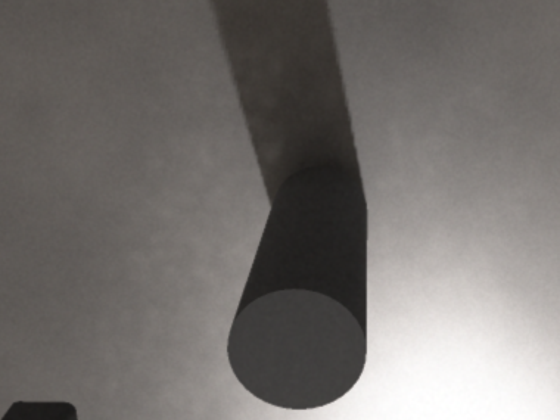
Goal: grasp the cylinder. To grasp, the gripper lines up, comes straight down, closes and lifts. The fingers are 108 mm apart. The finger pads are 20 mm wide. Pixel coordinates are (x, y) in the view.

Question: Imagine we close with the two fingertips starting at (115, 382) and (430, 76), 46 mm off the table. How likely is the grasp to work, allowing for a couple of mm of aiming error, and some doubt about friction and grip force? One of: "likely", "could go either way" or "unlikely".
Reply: could go either way
